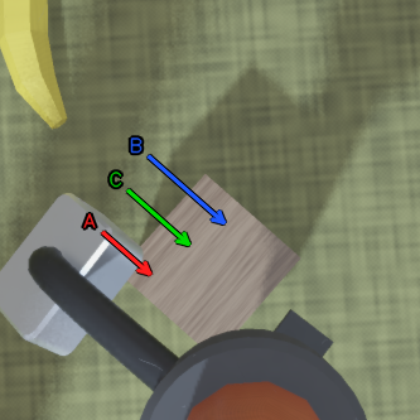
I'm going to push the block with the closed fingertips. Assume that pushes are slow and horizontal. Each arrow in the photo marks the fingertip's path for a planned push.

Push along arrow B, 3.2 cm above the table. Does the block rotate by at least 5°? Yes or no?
Yes
